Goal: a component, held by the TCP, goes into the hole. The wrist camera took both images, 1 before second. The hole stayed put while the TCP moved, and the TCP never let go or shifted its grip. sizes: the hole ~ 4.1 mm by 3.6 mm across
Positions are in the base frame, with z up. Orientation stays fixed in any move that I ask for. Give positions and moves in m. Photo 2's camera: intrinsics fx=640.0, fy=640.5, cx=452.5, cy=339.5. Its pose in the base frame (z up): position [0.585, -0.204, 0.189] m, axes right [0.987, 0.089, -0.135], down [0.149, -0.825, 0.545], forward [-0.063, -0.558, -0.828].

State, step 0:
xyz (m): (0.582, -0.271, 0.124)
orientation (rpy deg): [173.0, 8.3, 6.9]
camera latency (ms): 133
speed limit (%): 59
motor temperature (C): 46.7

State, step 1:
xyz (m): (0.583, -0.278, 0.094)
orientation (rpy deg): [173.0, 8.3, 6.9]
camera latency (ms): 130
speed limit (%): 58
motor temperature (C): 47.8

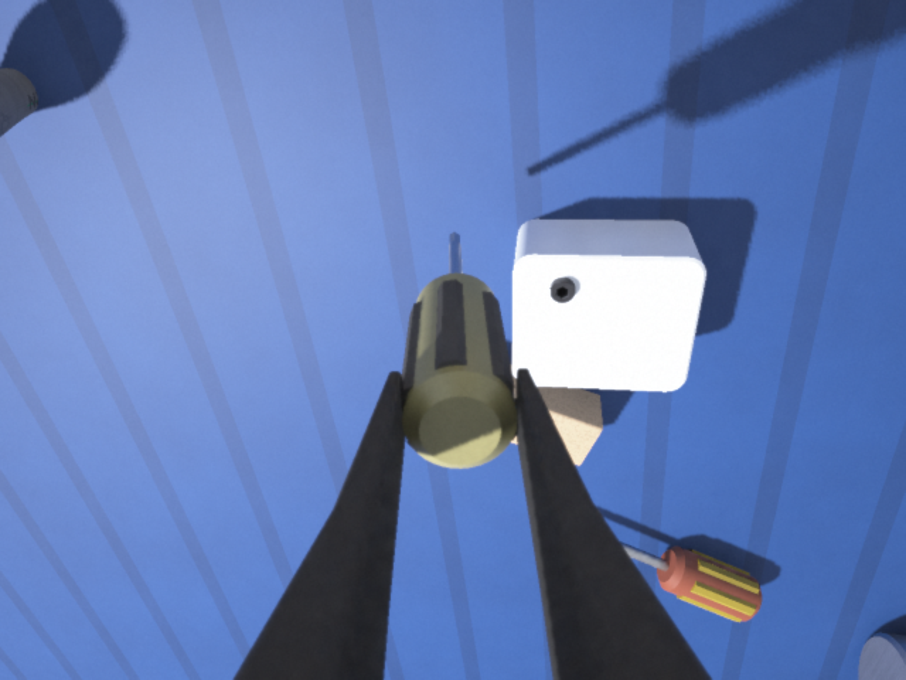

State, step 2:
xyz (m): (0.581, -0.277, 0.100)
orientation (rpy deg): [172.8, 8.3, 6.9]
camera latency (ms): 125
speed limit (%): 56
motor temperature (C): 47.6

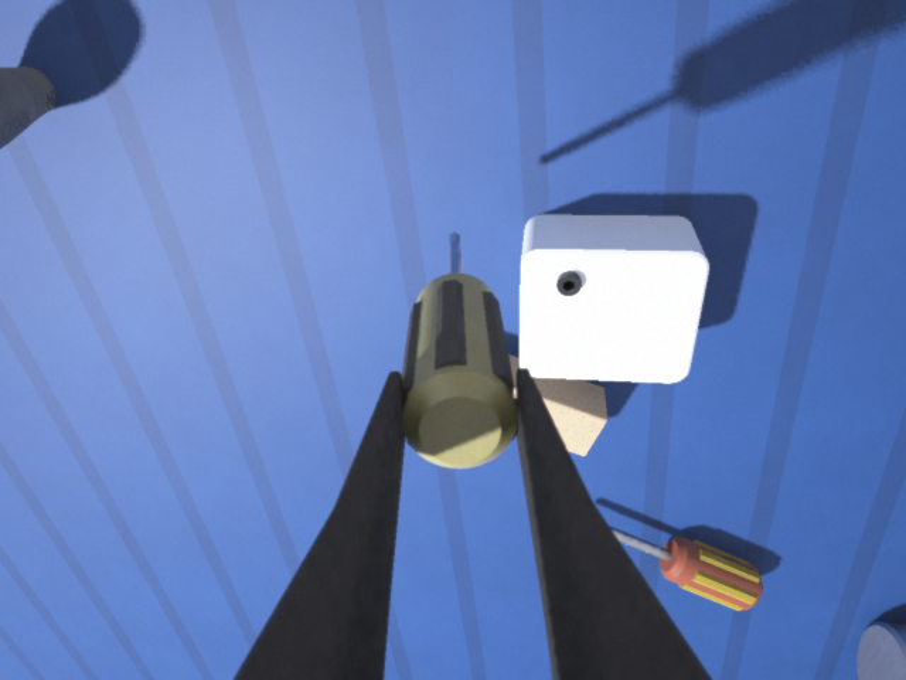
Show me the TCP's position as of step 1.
(0.583, -0.278, 0.094)
